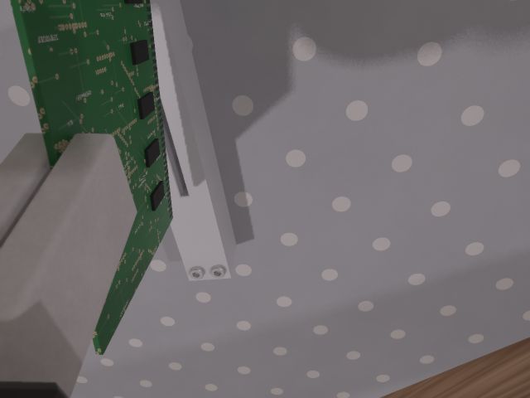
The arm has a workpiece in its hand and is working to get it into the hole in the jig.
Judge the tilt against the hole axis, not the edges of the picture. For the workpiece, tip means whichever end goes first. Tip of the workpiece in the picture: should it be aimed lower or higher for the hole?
higher

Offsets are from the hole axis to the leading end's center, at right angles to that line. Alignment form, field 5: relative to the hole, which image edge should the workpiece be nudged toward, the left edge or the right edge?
Left edge

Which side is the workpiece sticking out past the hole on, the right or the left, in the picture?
right

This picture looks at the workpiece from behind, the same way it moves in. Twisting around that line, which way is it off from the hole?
Clockwise.

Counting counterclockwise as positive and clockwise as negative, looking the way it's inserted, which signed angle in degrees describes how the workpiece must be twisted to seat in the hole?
8°

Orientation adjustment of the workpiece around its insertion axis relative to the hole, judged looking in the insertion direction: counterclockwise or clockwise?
counterclockwise
